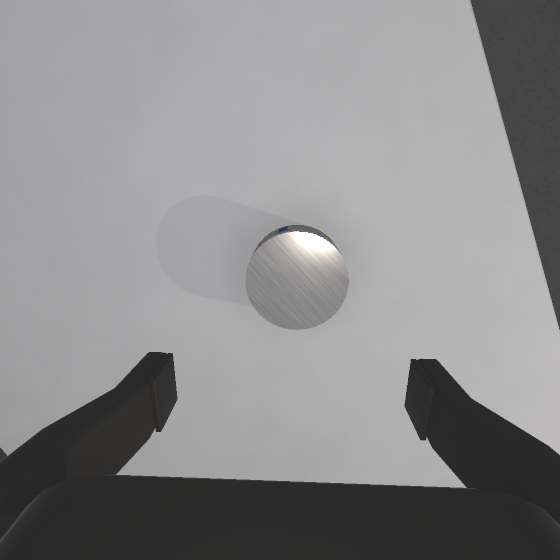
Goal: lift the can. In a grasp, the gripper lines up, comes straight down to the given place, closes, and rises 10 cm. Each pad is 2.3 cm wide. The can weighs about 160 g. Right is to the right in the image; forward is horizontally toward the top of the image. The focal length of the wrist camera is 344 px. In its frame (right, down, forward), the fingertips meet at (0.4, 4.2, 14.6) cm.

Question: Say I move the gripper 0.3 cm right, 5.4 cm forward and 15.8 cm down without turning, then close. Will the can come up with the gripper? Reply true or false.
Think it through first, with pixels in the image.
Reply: Open fingertips: (236, 208) and (357, 209)
Their height above the table: 2.0 cm
Way in: clear.
Between the pads: nothing. They close 0.4 cm to the side of it.
Answer: false

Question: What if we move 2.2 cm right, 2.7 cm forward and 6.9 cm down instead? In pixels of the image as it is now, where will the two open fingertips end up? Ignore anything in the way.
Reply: (245, 271) and (412, 274)

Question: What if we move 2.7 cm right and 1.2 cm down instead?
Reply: (242, 362) and (459, 367)

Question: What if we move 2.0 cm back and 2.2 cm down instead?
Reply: (193, 384) and (388, 389)

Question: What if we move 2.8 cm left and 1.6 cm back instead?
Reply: (117, 405) and (338, 412)
